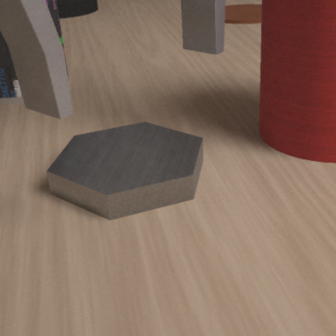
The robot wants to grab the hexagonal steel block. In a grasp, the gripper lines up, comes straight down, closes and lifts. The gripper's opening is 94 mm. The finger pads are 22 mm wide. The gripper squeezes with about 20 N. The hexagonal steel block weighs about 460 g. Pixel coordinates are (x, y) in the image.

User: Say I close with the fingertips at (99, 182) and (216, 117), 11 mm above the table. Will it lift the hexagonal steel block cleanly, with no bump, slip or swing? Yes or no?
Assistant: No
